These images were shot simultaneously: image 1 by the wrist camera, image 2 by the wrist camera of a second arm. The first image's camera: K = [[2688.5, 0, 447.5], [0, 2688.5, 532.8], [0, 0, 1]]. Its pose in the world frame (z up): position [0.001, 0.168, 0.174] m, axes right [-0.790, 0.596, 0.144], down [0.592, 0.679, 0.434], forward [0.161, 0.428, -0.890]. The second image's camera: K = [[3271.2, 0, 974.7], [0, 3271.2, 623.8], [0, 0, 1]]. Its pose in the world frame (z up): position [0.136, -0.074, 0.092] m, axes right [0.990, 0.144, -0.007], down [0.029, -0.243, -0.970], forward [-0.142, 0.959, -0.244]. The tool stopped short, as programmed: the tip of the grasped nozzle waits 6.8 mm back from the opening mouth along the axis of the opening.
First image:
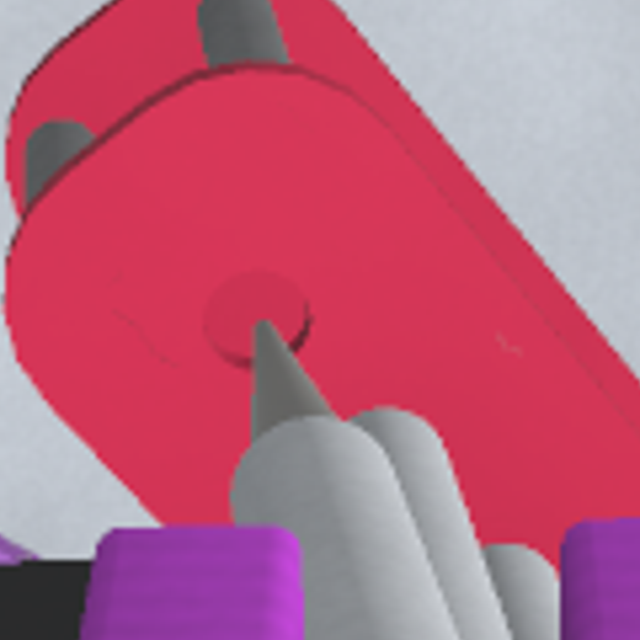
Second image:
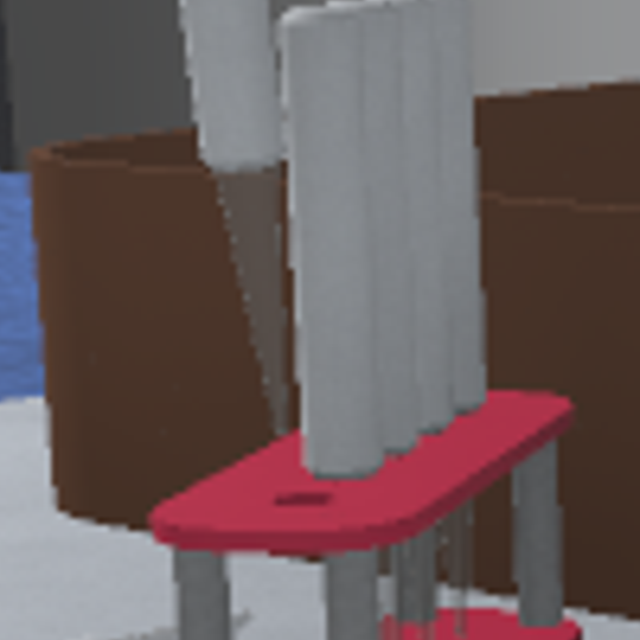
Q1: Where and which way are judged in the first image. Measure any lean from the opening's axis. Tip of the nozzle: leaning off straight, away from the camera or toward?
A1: Away

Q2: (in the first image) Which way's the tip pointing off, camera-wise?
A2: Away from the camera.

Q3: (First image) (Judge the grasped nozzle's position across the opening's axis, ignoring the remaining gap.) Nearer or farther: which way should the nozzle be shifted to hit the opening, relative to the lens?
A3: Farther

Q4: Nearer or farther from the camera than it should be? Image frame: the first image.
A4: nearer
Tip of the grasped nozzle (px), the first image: [263, 329]
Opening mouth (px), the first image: [257, 320]
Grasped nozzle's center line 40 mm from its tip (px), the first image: [347, 607]
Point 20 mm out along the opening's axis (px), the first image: [288, 461]
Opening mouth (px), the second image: [304, 499]
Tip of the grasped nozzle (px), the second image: [282, 433]
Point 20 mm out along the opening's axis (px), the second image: [292, 292]
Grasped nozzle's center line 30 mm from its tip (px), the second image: [239, 117]
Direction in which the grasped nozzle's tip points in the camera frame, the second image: [0.07, 0.95, 0.29]
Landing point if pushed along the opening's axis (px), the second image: [286, 503]
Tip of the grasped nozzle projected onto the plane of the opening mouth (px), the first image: [253, 286]
